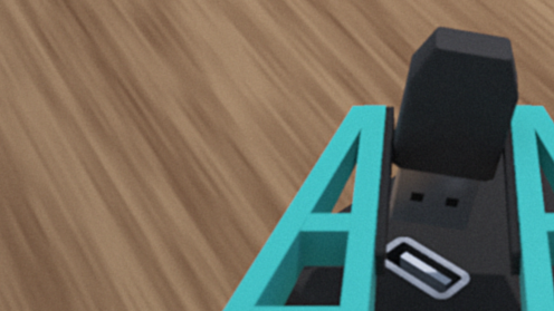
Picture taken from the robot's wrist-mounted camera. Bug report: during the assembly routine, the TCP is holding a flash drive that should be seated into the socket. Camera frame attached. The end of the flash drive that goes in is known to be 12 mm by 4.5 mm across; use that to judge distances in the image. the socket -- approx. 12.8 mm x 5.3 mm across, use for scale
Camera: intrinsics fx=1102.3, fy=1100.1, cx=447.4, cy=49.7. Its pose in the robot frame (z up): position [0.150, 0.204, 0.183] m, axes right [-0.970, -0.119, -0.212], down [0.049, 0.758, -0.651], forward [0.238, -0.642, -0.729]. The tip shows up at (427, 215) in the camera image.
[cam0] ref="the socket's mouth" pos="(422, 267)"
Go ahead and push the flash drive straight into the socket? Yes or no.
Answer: No. Swing the flash drive's tail end 9° to the left and 6° further from the camera, pivoting on its tip. Turn it 41° clockwise, as seen from its tail end. Shift the flash drive 1 mm to the left and 1 mm nearer to the camera. Then slide it straight in.
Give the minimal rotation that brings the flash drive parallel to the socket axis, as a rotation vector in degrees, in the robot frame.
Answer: [4, 9, 4]
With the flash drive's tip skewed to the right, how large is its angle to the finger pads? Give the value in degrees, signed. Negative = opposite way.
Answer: -11
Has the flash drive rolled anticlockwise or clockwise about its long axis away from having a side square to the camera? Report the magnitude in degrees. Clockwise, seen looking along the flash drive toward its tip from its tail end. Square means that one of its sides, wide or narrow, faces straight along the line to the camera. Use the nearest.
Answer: Anticlockwise, 9°
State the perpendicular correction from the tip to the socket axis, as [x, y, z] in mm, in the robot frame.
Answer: [0.4, 0.6, 0.3]
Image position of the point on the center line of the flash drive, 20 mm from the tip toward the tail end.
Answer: (453, 118)
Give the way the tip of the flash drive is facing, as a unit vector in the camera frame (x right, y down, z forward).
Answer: [-0.20, 0.79, 0.59]
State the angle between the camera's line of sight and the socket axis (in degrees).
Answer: 48°
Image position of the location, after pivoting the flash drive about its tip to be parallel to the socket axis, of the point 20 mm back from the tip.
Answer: (433, 106)
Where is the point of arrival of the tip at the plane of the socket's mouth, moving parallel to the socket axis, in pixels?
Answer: (425, 264)
